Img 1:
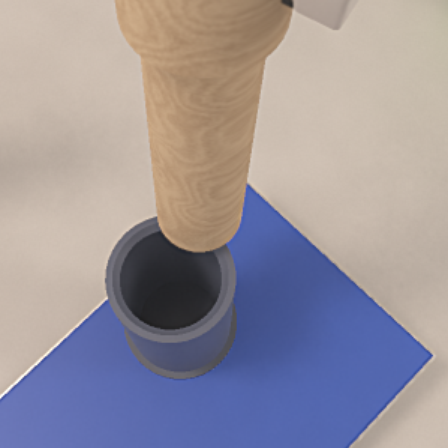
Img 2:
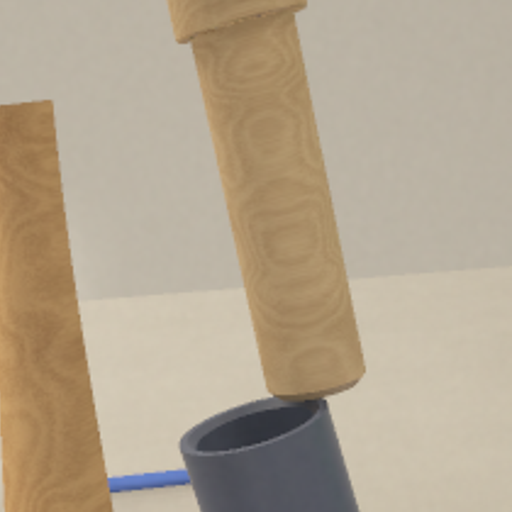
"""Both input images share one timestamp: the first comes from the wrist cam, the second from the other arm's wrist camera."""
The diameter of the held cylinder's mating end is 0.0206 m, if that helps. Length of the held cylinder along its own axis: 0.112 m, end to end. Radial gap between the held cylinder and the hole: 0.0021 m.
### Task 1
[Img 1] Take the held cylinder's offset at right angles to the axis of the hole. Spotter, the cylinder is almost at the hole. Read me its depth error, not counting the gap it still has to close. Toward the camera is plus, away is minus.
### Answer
-14.1 mm
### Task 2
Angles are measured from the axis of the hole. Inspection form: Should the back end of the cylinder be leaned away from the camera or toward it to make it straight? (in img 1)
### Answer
The back end should be leaned 5.0° toward the camera.
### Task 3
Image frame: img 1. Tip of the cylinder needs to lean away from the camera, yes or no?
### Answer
Yes
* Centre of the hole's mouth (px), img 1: [170, 276]
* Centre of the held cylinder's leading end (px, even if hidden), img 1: [199, 215]
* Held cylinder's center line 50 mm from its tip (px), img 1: [201, 102]
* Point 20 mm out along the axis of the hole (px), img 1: [165, 253]
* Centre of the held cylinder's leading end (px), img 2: [317, 389]
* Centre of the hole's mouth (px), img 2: [251, 423]
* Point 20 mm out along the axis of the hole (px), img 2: [223, 333]
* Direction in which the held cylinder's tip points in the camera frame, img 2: [0.25, 0.95, 0.19]
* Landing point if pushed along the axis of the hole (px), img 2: [318, 393]
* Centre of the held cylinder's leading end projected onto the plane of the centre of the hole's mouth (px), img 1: [199, 217]
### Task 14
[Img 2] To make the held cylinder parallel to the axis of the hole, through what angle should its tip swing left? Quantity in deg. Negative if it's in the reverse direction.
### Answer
-4.5
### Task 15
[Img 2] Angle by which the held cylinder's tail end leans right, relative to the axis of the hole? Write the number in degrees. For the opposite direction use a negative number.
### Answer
+4.5
